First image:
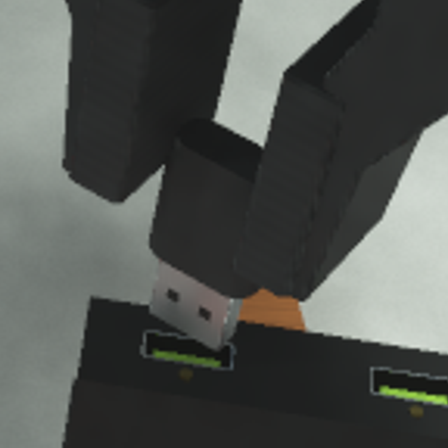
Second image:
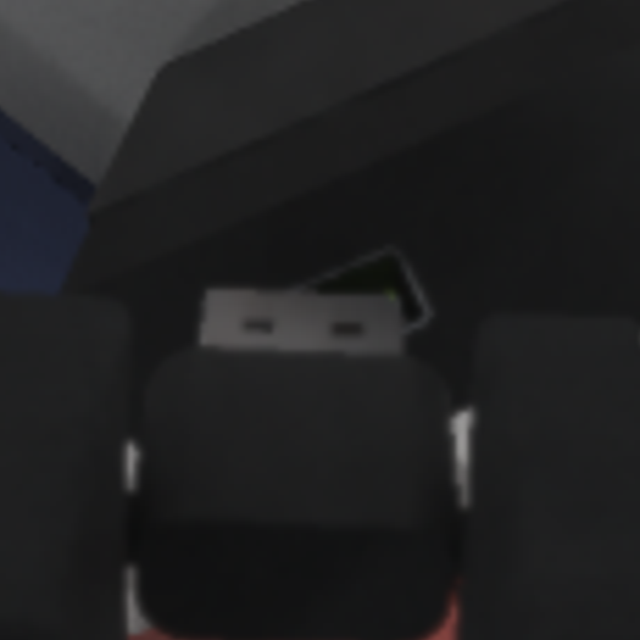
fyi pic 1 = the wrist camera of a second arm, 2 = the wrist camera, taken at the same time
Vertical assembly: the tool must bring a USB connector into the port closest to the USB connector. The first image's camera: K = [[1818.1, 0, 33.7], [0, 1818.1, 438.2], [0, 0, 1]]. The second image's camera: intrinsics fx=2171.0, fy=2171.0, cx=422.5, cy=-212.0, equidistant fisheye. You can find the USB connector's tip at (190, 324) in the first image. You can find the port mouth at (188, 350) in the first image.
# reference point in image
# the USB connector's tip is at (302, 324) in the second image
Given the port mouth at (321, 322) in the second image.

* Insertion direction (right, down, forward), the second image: [0.00, -0.11, 0.99]
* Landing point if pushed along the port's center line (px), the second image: (305, 304)
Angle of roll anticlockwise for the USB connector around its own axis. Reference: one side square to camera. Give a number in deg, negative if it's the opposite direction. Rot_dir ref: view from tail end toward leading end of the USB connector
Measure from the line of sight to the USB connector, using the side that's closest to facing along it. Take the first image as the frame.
-22
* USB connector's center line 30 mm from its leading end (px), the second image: (293, 563)
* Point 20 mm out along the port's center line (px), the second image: (305, 448)
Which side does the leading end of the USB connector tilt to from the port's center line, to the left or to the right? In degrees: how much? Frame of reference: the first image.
Left, 1°
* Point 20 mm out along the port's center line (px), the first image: (212, 243)
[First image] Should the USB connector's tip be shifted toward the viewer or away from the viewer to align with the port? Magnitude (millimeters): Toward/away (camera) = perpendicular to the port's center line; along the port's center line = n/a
Toward, 1.5 mm
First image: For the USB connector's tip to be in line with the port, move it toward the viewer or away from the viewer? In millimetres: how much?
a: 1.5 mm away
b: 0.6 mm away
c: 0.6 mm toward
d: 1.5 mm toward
d
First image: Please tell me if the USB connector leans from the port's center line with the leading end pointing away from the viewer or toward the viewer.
Away
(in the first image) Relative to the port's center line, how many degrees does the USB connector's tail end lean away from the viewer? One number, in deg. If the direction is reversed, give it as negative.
-3
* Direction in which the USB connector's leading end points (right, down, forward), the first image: [-0.11, 0.64, 0.76]
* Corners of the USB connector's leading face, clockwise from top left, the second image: (206, 286), (401, 295), (397, 361), (204, 352)
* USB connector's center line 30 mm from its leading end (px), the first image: (230, 164)
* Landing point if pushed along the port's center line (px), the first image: (186, 343)
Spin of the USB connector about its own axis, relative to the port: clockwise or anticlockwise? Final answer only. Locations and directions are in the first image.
Clockwise
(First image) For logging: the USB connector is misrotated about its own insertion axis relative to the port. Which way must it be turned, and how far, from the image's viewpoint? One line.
counterclockwise 28 degrees
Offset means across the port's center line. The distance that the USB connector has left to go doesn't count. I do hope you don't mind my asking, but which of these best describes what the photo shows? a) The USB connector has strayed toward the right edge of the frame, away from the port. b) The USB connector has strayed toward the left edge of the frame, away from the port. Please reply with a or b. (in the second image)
b
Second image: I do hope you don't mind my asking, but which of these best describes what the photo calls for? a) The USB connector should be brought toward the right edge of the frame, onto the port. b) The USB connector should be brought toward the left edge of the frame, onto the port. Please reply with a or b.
a
